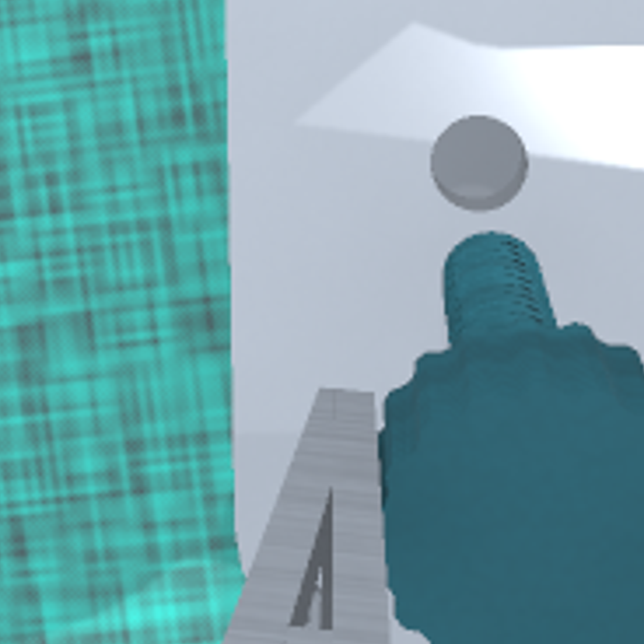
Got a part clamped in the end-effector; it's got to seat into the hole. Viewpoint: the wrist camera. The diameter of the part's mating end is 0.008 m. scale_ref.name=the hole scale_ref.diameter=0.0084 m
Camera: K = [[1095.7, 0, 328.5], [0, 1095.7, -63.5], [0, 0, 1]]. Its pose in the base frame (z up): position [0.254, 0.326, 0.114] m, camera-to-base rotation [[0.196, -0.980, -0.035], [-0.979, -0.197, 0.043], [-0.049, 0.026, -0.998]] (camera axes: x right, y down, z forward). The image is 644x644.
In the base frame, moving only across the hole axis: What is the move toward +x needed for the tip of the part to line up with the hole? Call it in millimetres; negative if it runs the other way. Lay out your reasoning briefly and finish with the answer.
Move to the right ≈ 2.0 mm, along [0.49, -0.87, 0.00]
Move away from the viewer ≈ -7.0 mm, along [-0.87, -0.49, 0.00]
x: 2.0 × 0.49 + -7.0 × -0.87 = 7.1 mm
So: 7.1
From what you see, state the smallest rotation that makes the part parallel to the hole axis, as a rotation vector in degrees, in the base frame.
[-3, 10, 0]
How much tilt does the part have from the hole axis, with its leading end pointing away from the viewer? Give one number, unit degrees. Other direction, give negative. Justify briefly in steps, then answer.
If it were straight, the part would be seen about 19° from end-on
It's seen about 29° from end-on
Its tail end leans 29 - 19 = 10° away from the viewer, so its leading end points toward the viewer
So: -10
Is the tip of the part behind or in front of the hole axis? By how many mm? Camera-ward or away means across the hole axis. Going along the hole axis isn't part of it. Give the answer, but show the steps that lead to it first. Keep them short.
Leading end at [490, 274], hole at [479, 163]
Gap along the axis ≈ 7.1 mm
Pushed straight in, it lands at [482, 247]
Its miss has a component of 81.0 px away from the viewer
Scale that way ≈ 11.57 px/mm
Offset = 81.0 / 11.57 = 7.0 mm
So: behind, 7.0 mm
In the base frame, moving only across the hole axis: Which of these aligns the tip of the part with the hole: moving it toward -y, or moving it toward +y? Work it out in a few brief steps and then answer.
Move to the right ≈ 2.0 mm, along [0.49, -0.87, 0.00]
Move away from the viewer ≈ -7.0 mm, along [-0.87, -0.49, 0.00]
y: 2.0 × -0.87 + -7.0 × -0.49 = 1.7 mm
So: +y
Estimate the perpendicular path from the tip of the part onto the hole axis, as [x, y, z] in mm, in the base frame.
[7.1, 1.7, 0.0]
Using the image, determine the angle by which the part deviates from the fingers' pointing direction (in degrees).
2°
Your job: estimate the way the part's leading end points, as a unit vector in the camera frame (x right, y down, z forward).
[0.04, -0.20, 0.98]
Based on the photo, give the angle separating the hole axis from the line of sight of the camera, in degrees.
14°
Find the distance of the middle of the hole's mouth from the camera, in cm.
9.7 cm
